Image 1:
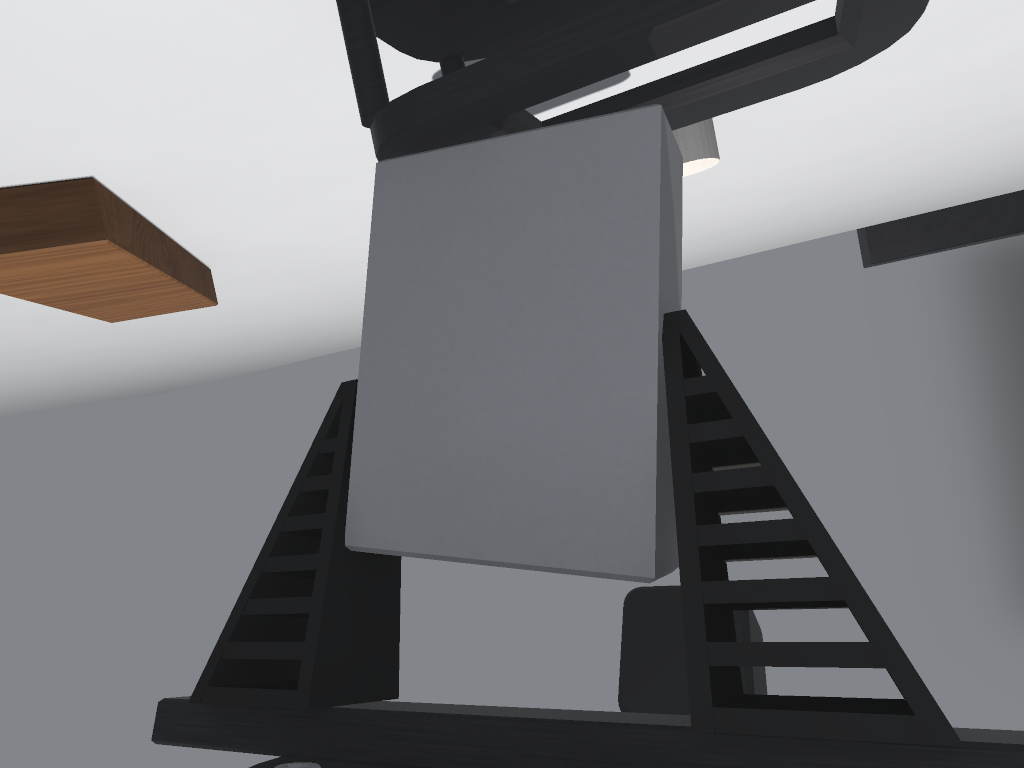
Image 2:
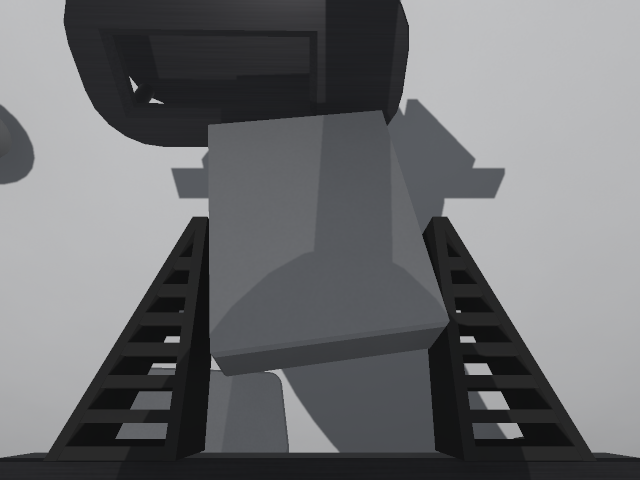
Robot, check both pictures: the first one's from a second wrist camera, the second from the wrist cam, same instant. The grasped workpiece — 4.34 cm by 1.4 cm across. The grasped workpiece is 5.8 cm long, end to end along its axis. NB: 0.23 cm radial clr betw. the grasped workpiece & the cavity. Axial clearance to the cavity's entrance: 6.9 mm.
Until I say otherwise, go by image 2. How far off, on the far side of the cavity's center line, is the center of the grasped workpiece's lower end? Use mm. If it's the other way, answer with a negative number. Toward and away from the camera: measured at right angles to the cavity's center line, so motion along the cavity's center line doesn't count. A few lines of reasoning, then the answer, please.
Image 2: leading end at (296, 136), cavity at (215, 77)
Image 1: leading end at (524, 155), cavity at (670, 85)
Let g be the gap along the axis, d the offset away from image 2's camera, and s the offset to the right in image 2
s ≈ 23.6 mm
In image 2 it looks 2.9 mm out along the axis: 0.42 g + 0.88 d - 0.21 s = 2.9
In image 1 it looks 3.2 mm out along the axis: 0.95 g - 0.32 d - 0.07 s = 3.2
Solving: g = 7.0 mm, d = 5.6 mm
Answer: 5.6
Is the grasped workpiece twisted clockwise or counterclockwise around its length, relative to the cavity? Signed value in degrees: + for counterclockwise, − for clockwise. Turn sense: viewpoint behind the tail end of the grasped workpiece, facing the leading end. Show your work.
Across its leading end, its midline runs from (216, 143) to (374, 129)
Matched to the cavity, that would run from (216, 142) to (374, 129)
So it's rolled about 1° counterclockwise
Answer: 1
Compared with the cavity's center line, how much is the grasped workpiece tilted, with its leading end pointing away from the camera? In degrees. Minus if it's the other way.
-12
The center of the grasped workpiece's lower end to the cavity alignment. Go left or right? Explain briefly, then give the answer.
Leading end at (296, 136), cavity at (215, 77)
Gap along the axis ≈ 6.9 mm
Pushed straight in, it lands at (297, 123)
Its miss has a component of 91.3 px right
Scale that way ≈ 3.87 px/mm
Offset = 91.3 / 3.87 = 23.6 mm
Answer: left
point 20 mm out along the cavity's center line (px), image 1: (695, 215)
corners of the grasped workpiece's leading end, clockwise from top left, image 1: (383, 160), (656, 103), (676, 151), (427, 194)
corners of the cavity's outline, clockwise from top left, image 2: (109, 37), (309, 39), (309, 112), (131, 110)
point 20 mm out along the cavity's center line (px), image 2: (199, 112)
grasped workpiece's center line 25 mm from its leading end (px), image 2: (309, 212)
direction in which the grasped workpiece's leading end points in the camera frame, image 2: [-0.14, -0.84, 0.53]
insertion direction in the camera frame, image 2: [0.00, -0.67, 0.74]
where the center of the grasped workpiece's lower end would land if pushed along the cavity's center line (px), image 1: (515, 109)
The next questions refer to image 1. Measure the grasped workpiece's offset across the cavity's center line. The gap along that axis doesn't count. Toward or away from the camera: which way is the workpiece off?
Toward the camera
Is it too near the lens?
Yes
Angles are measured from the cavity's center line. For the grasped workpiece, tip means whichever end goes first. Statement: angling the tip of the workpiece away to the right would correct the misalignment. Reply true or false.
false
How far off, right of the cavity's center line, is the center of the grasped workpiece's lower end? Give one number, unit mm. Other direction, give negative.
-23.0
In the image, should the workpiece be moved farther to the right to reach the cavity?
Yes
